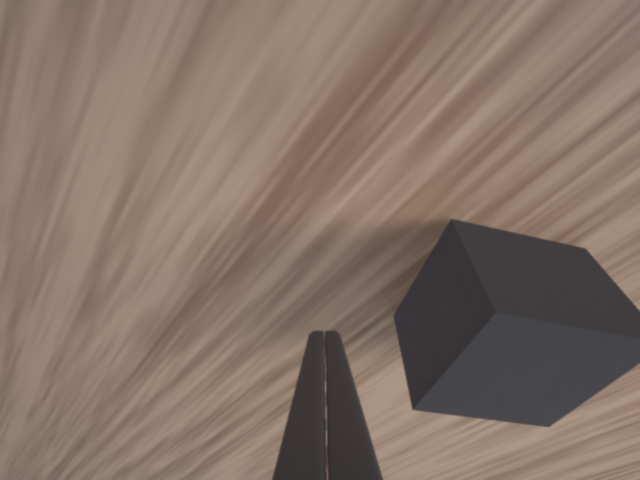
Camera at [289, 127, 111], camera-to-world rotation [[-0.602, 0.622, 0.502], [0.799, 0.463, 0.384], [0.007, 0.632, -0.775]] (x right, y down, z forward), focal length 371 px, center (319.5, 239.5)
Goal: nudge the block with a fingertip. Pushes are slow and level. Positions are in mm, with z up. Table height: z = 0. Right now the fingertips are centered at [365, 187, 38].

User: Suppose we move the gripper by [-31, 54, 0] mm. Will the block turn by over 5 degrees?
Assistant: Yes.

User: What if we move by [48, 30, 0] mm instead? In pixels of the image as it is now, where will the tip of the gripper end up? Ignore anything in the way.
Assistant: [311, 417]
